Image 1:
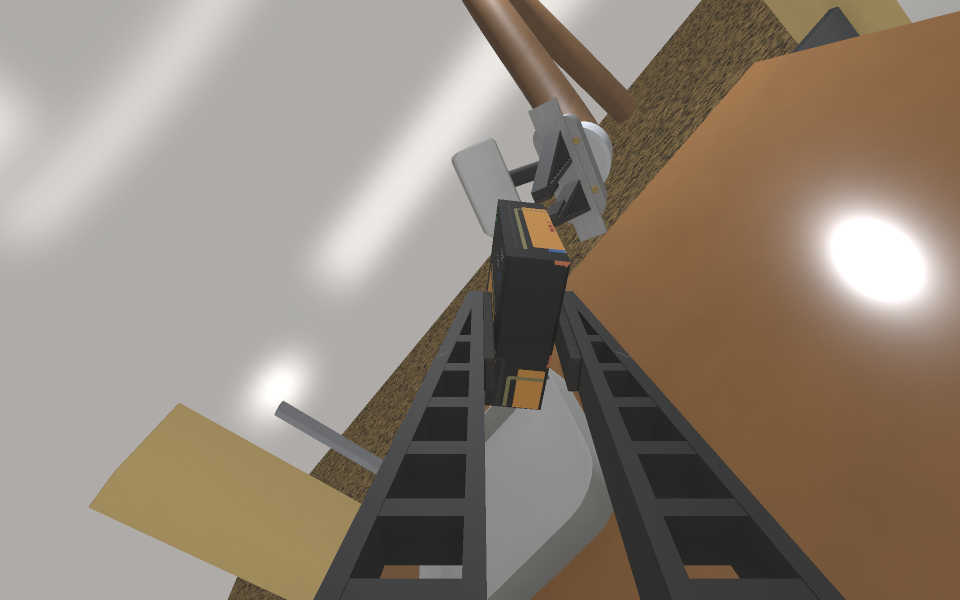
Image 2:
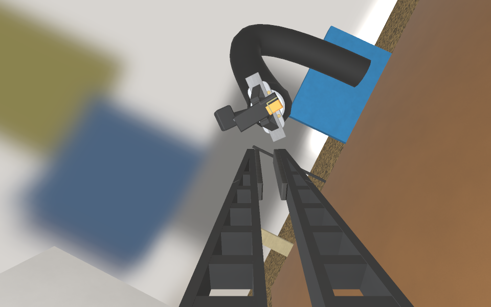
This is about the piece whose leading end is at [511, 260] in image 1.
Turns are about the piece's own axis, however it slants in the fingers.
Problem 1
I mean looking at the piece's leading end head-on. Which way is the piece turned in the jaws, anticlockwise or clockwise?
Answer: Anticlockwise
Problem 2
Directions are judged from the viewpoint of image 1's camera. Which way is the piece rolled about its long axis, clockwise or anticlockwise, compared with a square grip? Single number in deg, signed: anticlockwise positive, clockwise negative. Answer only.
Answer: -6.4
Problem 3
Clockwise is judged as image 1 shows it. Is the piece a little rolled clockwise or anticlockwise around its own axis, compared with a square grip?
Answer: Clockwise
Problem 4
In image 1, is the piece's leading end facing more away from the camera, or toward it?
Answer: Away
